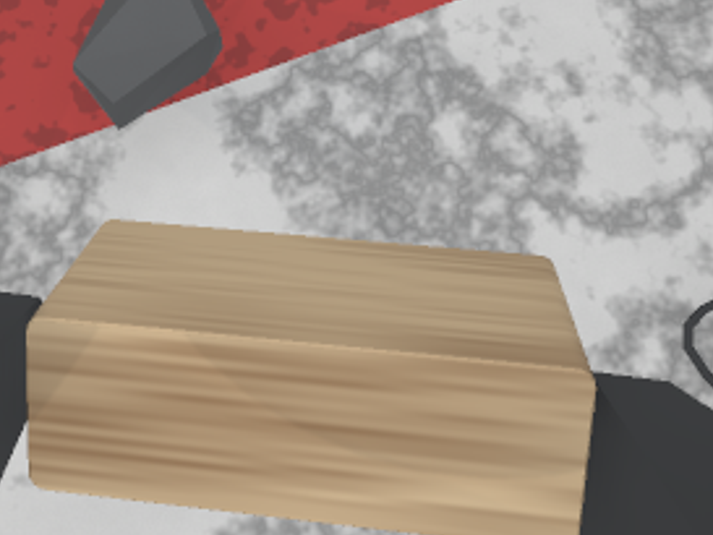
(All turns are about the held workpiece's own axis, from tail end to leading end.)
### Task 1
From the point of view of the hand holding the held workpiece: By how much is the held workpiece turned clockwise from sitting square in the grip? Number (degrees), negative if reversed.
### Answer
-4
